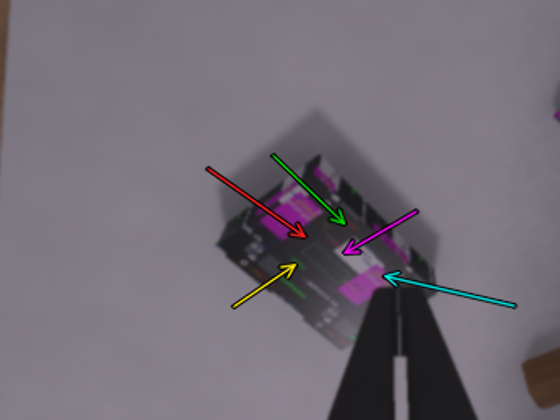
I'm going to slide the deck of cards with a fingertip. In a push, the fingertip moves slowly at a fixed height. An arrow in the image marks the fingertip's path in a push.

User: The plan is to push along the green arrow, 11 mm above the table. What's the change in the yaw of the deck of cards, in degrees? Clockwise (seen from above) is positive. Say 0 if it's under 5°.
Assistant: 23
